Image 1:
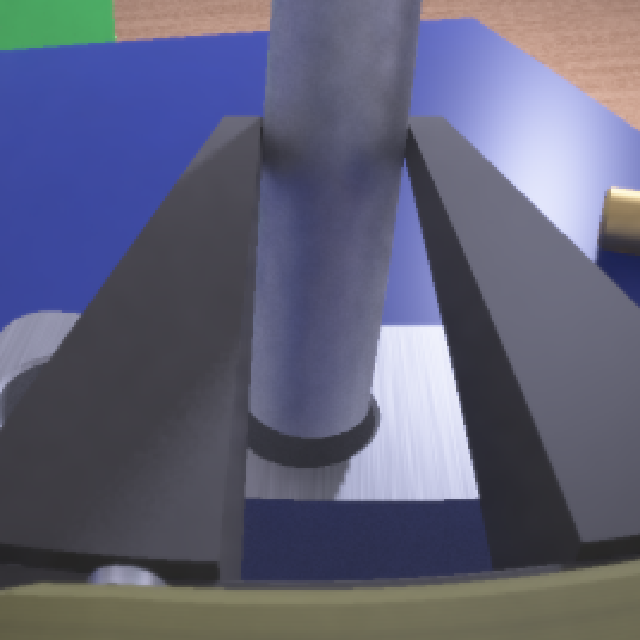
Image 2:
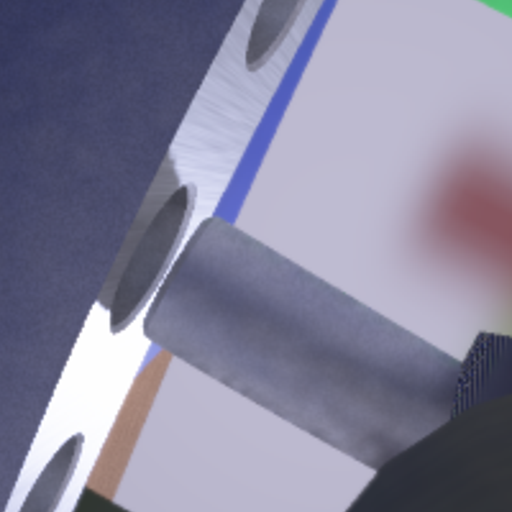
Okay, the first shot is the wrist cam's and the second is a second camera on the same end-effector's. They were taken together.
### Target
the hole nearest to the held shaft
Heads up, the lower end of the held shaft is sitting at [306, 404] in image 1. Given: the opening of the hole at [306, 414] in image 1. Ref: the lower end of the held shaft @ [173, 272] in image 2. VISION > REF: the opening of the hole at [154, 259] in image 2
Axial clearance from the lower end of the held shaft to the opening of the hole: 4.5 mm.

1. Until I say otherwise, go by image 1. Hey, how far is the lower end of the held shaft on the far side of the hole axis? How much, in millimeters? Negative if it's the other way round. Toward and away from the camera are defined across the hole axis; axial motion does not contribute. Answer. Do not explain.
-2

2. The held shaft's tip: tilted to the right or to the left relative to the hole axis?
Left

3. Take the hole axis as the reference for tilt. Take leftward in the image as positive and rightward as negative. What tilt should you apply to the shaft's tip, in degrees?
-4.2°
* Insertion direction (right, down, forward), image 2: [-0.89, -0.46, 0.02]
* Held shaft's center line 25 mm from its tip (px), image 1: [318, 296]
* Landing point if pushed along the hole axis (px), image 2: [151, 259]
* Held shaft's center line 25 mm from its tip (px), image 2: [298, 346]
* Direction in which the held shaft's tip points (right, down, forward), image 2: [-0.85, -0.51, -0.10]

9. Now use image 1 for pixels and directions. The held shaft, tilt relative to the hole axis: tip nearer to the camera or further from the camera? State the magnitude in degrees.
6.7° nearer

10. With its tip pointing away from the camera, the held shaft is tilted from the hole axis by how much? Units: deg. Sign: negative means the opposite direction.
-6.7
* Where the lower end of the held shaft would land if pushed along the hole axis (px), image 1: [306, 420]
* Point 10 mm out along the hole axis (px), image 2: [203, 286]
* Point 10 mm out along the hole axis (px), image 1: [306, 378]
